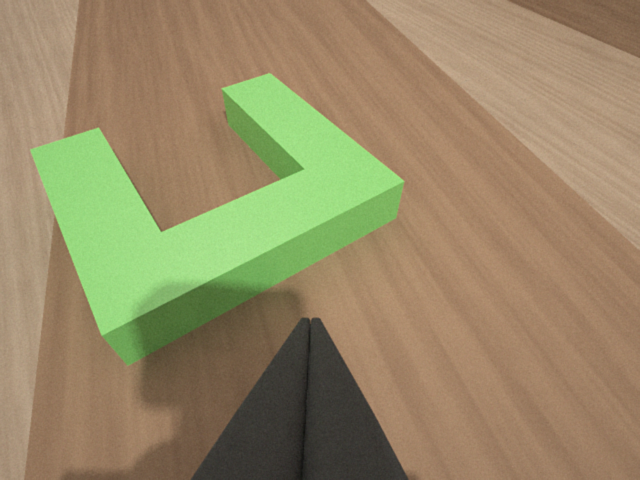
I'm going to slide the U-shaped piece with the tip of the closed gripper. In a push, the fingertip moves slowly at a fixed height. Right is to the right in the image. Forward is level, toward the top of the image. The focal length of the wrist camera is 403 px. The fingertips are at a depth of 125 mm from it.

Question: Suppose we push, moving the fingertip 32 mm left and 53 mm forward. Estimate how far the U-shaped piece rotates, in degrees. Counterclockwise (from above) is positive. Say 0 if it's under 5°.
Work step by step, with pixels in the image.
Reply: The push goes from (310, 331) to (230, 209).
In the image, it goes mostly up.
The center of mass is at (224, 195).
The push's line passes through the center of mass.
Pushing up, through the center of mass, slides it with almost no turn.
Answer: 0

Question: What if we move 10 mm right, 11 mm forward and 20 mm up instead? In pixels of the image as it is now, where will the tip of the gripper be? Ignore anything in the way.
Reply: (343, 266)

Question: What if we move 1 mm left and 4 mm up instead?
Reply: (308, 325)
